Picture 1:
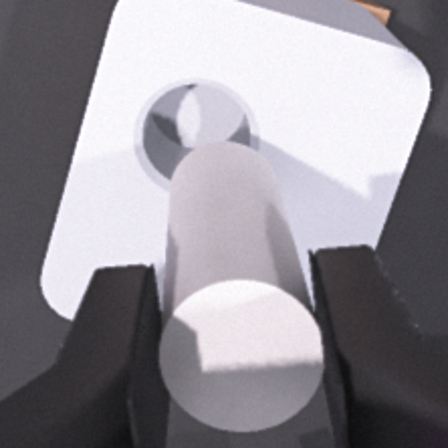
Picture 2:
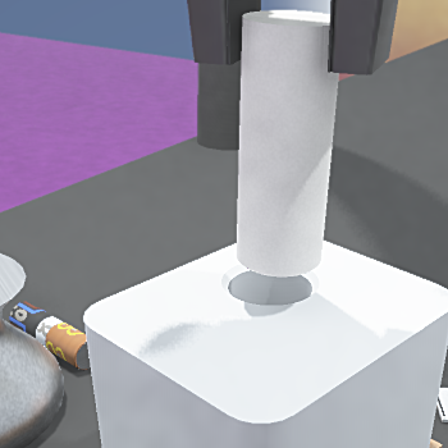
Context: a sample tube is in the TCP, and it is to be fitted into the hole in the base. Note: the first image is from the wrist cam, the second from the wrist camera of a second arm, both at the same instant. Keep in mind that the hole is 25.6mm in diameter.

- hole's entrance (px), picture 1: [196, 139]
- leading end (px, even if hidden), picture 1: [223, 191]
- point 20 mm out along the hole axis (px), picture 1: [194, 172]
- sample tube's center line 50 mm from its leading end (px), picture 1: [236, 311]
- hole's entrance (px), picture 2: [270, 281]
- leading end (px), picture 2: [278, 259]
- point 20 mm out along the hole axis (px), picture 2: [271, 219]
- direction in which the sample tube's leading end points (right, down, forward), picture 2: [-0.04, 0.85, 0.53]
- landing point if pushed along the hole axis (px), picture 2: [277, 297]
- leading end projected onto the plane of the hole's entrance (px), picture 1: [222, 171]
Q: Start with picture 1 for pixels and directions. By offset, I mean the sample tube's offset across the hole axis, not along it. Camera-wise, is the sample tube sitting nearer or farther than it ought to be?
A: farther
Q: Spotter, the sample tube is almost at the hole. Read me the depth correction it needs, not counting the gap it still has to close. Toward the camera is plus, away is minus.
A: +7.8 mm
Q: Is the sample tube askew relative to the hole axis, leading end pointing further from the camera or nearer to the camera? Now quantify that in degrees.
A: further, 1 deg
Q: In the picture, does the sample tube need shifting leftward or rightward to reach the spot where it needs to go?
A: It needs shifting leftward.
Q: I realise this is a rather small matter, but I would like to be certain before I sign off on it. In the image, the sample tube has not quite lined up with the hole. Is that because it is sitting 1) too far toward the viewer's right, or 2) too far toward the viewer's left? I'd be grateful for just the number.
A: 1
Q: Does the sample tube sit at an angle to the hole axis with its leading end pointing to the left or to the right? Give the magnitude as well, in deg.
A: left, 1 deg
